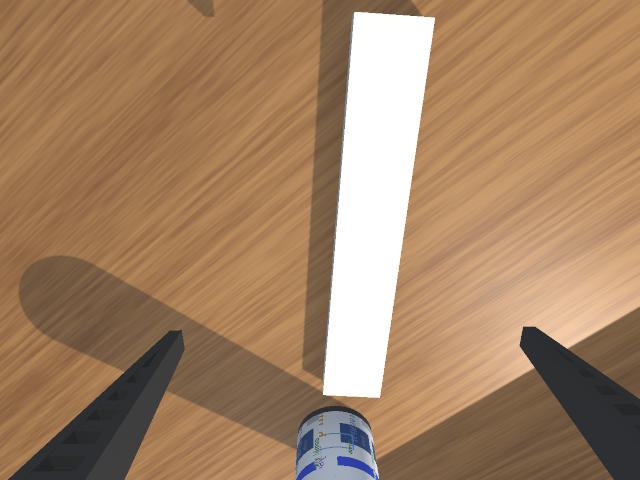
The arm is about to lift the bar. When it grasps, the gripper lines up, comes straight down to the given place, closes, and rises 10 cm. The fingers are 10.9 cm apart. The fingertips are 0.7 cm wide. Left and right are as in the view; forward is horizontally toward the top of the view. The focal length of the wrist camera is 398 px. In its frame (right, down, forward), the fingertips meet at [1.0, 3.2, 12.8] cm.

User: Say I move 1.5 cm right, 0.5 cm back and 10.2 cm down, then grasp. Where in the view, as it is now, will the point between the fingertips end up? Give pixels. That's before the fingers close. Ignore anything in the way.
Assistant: [364, 240]

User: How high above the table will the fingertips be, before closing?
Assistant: 0.7 cm

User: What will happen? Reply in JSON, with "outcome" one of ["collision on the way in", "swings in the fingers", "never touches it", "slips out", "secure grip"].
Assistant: {"outcome": "secure grip"}
